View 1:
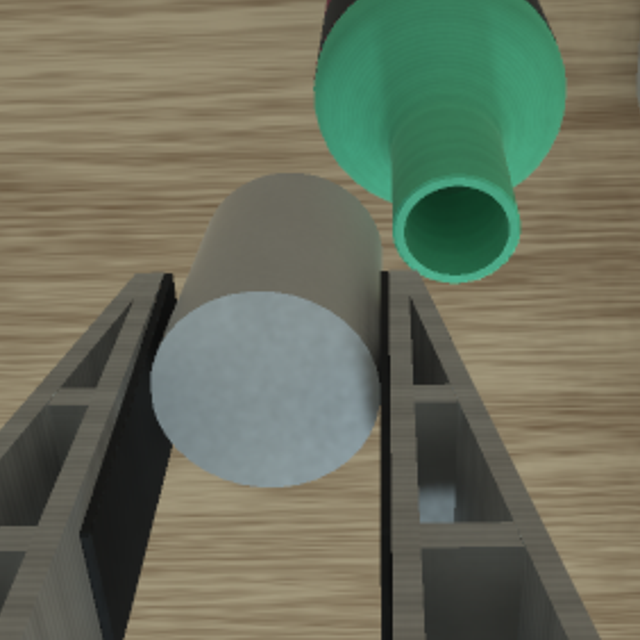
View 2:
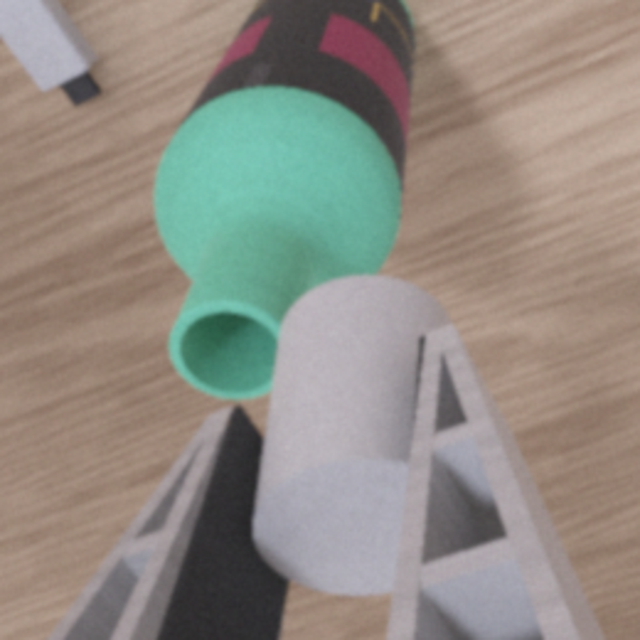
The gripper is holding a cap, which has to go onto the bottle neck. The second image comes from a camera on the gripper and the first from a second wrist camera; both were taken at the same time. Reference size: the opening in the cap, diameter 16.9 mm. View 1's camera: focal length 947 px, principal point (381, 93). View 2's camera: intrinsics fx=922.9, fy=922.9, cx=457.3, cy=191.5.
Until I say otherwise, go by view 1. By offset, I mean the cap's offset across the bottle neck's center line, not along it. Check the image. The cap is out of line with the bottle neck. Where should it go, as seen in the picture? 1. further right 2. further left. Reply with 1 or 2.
1
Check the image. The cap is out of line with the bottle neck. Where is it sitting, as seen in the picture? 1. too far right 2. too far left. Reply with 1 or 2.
2
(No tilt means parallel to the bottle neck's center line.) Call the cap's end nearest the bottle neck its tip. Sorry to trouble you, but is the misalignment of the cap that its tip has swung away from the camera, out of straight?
Yes
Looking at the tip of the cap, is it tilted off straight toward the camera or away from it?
Away
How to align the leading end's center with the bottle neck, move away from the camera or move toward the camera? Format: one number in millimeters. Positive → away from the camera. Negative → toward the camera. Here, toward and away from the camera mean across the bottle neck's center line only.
1.0
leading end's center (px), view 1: (293, 253)
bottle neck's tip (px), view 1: (456, 231)
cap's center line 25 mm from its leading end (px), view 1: (266, 389)
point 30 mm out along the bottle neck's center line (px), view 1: (479, 415)
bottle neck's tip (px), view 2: (230, 353)
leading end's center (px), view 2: (367, 341)
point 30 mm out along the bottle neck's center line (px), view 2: (167, 547)
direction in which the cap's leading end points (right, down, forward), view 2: [-0.06, -0.56, 0.83]
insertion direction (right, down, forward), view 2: [-0.01, -0.47, 0.88]
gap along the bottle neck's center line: 6.3 mm
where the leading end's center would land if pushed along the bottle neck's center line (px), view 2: (371, 309)
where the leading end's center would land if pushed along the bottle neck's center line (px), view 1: (298, 223)
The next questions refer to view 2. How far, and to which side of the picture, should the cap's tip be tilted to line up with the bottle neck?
4° to the right
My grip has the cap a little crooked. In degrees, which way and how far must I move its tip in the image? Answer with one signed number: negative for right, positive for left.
-4°
